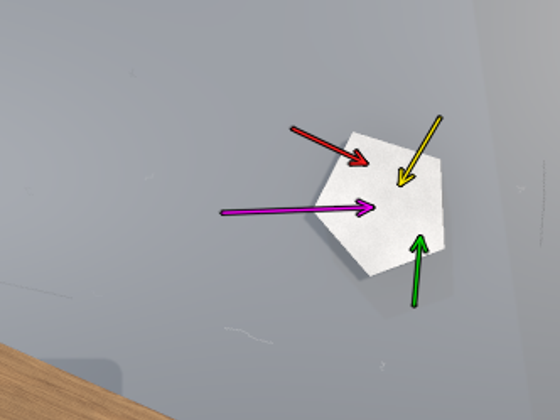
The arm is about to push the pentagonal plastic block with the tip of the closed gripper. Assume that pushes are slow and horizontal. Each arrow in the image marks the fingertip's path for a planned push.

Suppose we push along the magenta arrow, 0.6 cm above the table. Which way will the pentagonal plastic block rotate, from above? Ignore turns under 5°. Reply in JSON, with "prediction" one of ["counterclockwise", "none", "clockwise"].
{"prediction": "none"}
